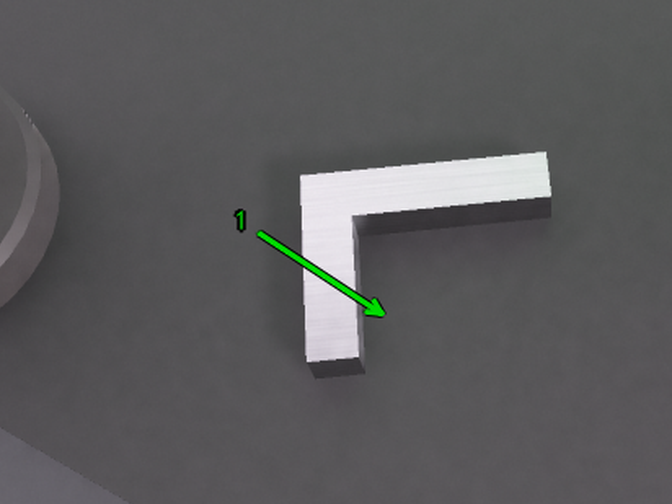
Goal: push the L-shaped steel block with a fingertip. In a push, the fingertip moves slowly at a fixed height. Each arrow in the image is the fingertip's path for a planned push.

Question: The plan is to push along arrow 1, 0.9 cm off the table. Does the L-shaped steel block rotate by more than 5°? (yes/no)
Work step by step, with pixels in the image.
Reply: The push goes from (259, 233) to (381, 313).
In the image, it goes mostly right.
The center of mass is at (393, 233).
The push's line passes below the center of mass.
Pushing right, below the center of mass, turns it counterclockwise.
Answer: yes
